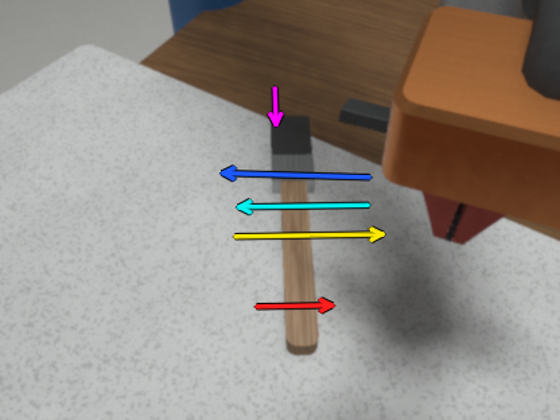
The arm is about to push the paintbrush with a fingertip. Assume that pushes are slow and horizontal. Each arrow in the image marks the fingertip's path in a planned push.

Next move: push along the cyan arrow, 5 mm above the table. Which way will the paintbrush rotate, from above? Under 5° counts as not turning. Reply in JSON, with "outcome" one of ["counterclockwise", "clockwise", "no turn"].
{"outcome": "clockwise"}
